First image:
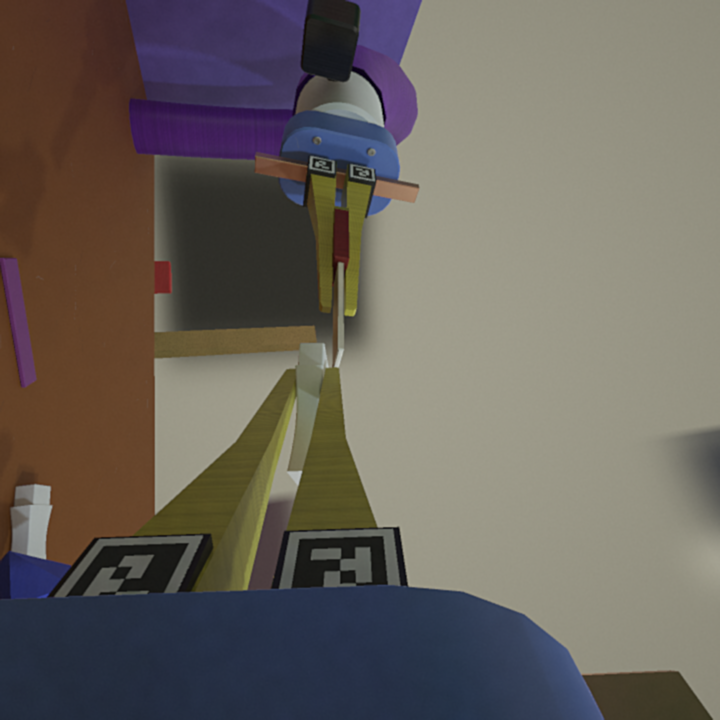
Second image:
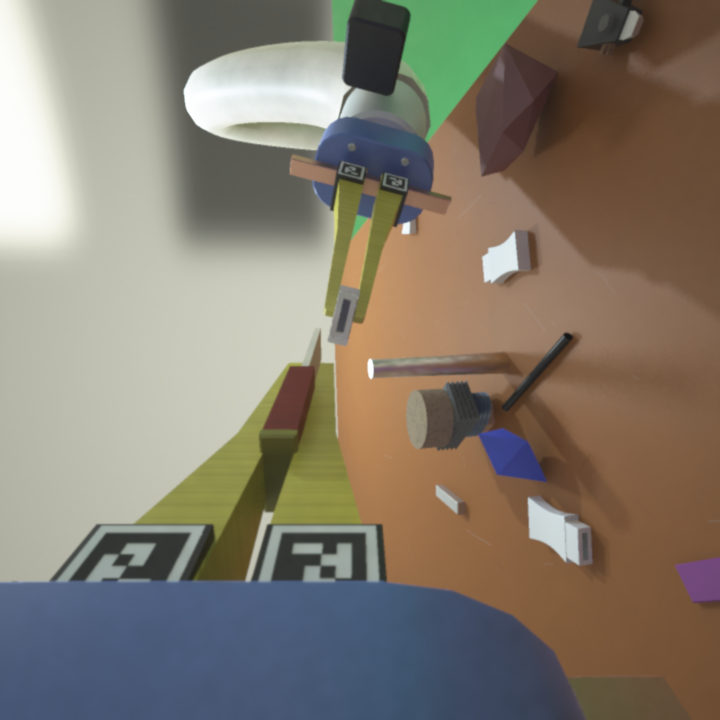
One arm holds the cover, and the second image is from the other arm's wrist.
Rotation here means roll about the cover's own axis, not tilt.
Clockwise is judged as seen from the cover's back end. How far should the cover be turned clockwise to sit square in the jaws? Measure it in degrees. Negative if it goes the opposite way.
0
